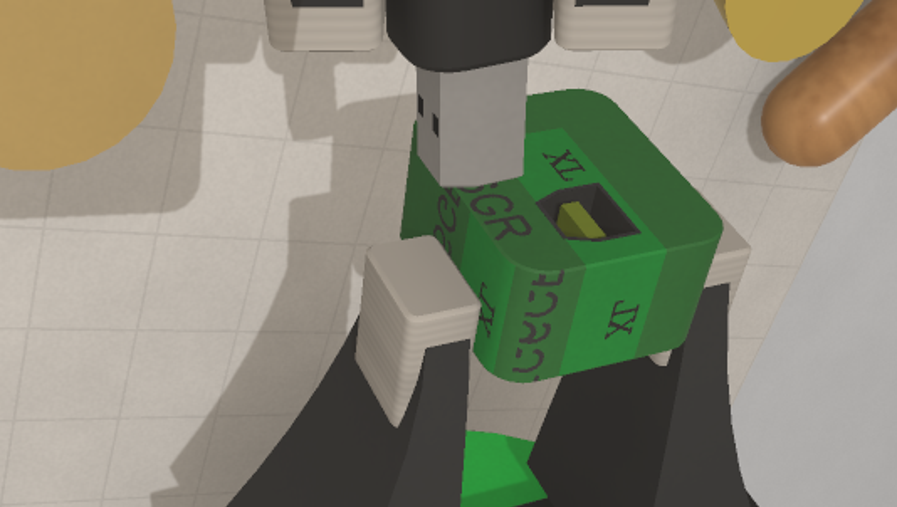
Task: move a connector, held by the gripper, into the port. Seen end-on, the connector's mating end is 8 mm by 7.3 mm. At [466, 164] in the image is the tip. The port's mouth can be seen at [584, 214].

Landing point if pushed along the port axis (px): [442, 312]

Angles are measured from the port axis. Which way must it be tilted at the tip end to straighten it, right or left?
left

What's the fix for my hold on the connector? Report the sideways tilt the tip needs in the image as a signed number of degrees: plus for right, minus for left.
-7°
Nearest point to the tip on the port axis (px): [619, 72]
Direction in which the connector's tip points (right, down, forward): [0.03, 0.74, 0.67]

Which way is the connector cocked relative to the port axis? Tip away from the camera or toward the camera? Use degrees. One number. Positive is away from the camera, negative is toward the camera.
-2
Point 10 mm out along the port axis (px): [603, 136]

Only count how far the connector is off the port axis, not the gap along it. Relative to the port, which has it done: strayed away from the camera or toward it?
toward

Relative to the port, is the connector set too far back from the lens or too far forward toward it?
Too far forward toward the lens, 20.9 mm.
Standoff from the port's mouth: 17.6 mm

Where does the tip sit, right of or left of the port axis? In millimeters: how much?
Left, 12.3 mm

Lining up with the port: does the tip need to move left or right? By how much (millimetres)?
Right, 12.3 mm

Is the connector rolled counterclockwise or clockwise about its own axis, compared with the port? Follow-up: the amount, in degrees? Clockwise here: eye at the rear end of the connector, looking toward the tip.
Clockwise, 3°
